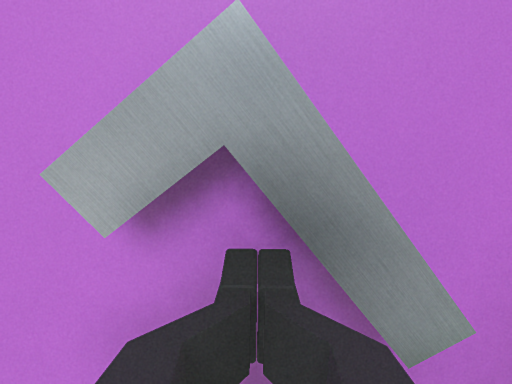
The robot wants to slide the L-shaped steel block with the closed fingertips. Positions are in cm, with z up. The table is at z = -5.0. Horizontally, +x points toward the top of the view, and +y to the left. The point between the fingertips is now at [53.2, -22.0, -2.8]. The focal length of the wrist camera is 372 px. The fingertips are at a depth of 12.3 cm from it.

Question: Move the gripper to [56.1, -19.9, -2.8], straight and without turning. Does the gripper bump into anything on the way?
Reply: Yes

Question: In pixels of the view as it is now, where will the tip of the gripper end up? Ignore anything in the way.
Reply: [190, 199]

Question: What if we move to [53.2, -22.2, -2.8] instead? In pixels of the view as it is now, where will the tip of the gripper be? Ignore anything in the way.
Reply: [265, 284]

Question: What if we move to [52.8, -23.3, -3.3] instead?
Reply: [295, 284]
